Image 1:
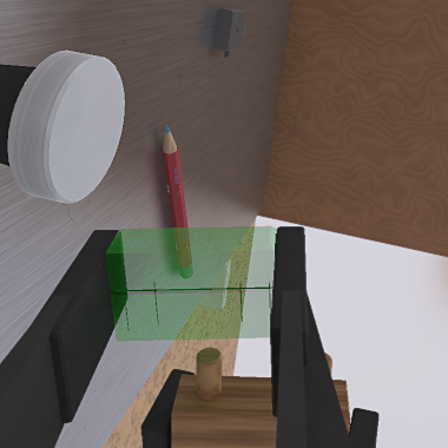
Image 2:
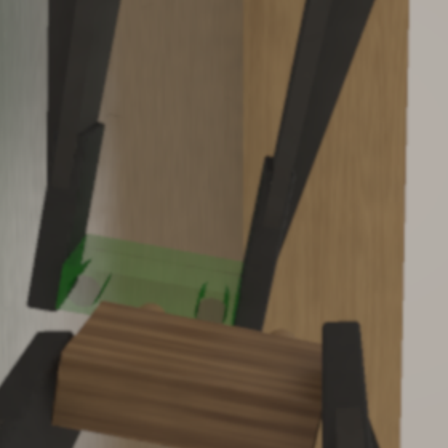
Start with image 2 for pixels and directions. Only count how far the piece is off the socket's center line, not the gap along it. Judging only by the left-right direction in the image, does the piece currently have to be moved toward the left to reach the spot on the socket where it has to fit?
Yes

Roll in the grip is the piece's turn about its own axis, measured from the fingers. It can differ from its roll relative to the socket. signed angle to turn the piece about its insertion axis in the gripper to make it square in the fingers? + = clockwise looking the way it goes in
-14°

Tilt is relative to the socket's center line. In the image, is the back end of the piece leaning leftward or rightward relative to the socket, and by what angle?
Leftward, 4°

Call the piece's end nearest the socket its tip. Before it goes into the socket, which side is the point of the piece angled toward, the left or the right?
It's angled toward the right.

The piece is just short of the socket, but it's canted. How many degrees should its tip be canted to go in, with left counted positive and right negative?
+4°
